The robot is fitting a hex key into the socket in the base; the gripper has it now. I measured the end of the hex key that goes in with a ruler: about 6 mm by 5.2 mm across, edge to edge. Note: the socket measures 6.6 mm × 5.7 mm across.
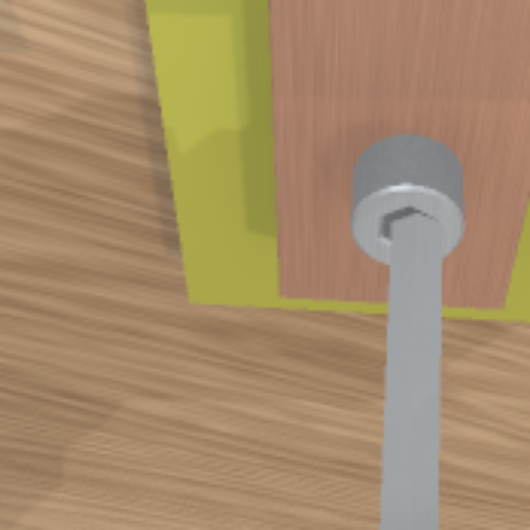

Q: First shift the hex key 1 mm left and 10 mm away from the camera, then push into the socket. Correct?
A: No. Tilt the hex key's back end 6 deg toward the camera, pivoting on its tip. Twist it 4 deg clockwise, as seen from its back end. Then make that move, and slide it straight in.
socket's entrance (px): (407, 230)
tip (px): (417, 229)
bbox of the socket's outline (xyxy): [382, 210, 433, 249]
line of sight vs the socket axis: 46 deg
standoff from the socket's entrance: 10 mm
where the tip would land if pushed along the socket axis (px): (417, 162)
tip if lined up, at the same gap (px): (406, 294)
